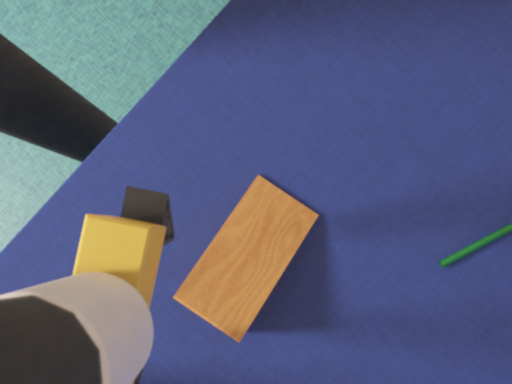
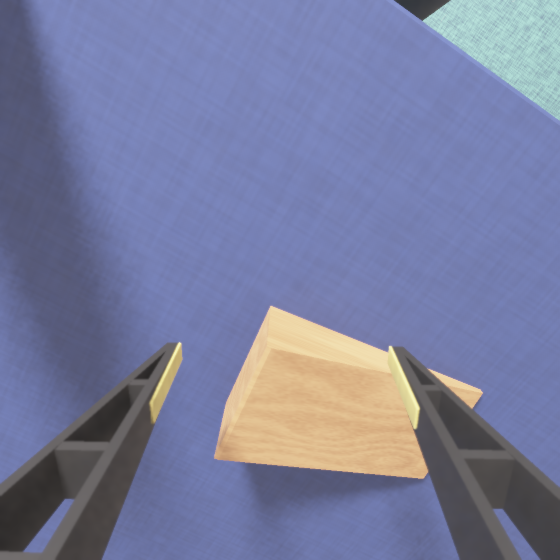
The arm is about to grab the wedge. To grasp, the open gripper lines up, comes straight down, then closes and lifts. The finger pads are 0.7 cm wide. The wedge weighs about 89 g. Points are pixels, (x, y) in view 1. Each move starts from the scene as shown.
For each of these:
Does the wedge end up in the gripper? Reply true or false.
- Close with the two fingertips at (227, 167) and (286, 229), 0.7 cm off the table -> false
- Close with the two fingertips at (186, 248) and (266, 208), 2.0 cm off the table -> false
